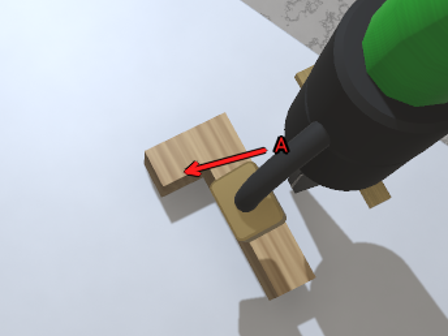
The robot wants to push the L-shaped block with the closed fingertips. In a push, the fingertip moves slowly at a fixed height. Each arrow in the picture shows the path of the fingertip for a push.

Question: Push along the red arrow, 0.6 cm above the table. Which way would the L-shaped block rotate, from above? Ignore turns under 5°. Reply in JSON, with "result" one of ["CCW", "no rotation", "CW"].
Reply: {"result": "CCW"}
